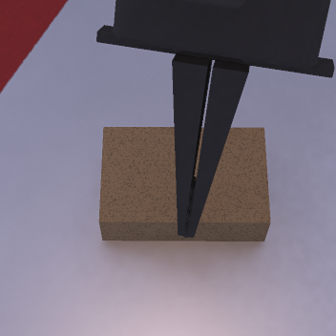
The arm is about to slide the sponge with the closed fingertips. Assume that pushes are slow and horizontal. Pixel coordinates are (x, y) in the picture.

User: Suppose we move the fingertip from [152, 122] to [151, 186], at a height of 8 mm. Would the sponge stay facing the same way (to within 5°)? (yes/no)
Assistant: no
